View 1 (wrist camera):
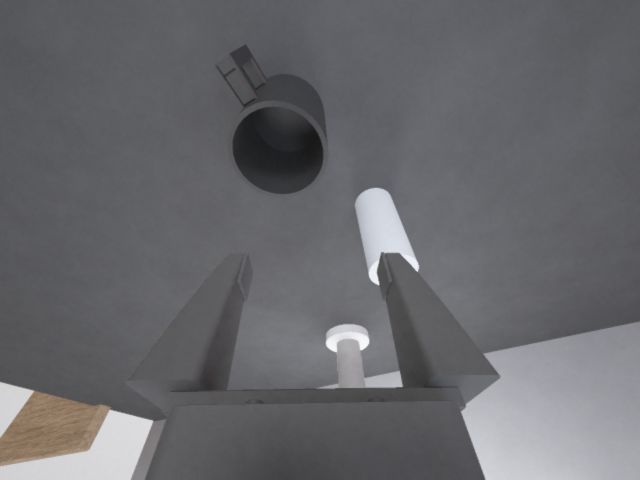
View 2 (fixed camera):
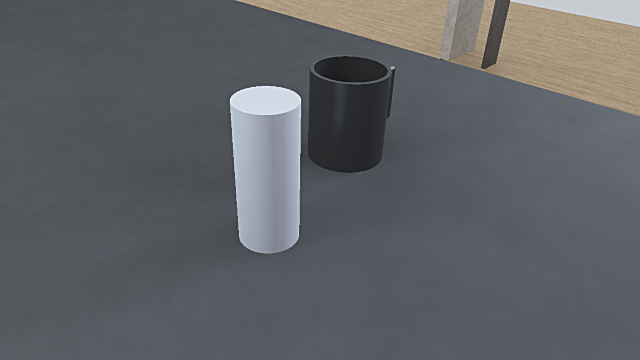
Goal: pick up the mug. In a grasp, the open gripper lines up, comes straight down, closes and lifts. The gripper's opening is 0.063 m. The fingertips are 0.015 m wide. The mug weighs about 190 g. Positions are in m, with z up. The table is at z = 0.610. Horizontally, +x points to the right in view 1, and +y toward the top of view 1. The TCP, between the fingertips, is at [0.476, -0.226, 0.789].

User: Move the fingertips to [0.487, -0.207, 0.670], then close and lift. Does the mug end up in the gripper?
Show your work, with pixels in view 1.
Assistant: Open fingertips: [288, 133] and [368, 133]
Their height above the table: 0.060 m
Way in: clear.
The fingers overlap it by 0.026 m from their tips.
Width at the pads: 0.005 m
Once gripped, the pads press on it about 10° from head-on.
Weight: about 190 g
Center of mass: [280, 124], 0.036 m horizontally from the middle of where it's gripped
The pads can hold that.
Answer: Yes
